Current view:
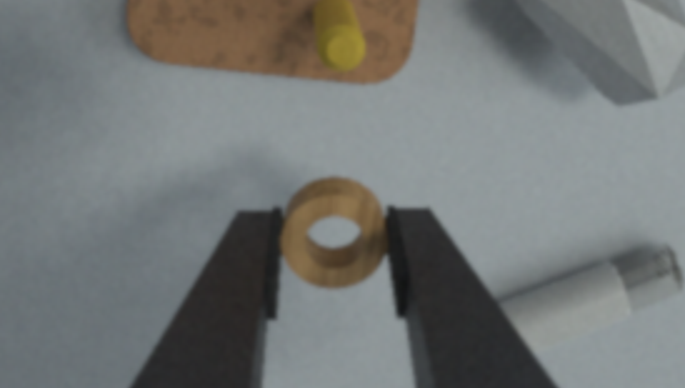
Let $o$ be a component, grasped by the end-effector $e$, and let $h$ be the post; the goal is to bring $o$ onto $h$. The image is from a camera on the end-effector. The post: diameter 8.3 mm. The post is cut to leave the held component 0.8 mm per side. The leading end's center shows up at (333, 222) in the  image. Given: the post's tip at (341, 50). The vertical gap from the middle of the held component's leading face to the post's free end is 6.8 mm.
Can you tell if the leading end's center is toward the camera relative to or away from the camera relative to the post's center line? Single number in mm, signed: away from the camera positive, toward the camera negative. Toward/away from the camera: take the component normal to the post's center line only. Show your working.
Leading end at (333, 222), post at (341, 50)
Gap along the axis ≈ 6.8 mm
Pushed straight on, it lands at (332, 206)
Its miss has a component of 153.9 px away from the camera
Scale that way ≈ 5.48 px/mm
Offset = 153.9 / 5.48 = 28.1 mm
=> 28.1
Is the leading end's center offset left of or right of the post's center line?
left
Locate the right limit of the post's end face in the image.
(356, 48)
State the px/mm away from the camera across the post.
5.8
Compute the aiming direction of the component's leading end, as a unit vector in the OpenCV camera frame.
[0.04, -0.22, 0.98]
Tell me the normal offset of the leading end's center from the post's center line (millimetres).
28.6 mm
